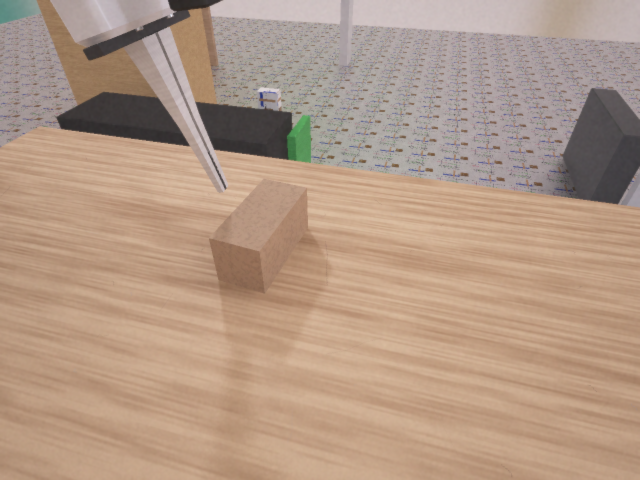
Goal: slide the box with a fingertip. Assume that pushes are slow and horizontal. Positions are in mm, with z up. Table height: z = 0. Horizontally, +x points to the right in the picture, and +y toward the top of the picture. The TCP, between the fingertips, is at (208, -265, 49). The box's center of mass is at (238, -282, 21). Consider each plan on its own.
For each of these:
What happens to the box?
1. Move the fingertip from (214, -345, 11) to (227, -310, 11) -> It slides along with almost no turn.
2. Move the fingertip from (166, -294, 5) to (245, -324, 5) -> It slides, and turns counterclockwise by about 40° (seen from above).
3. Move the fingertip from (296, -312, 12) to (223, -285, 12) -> It slides, and turns clockwise by about 25° (seen from above).
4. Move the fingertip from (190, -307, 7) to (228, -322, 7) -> It slides, and turns counterclockwise by about 25° (seen from above).
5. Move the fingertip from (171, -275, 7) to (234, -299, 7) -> It slides, and turns counterclockwise by about 25° (seen from above).
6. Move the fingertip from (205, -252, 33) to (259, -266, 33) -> It slides, and turns clockwise by about 40° (seen from above).
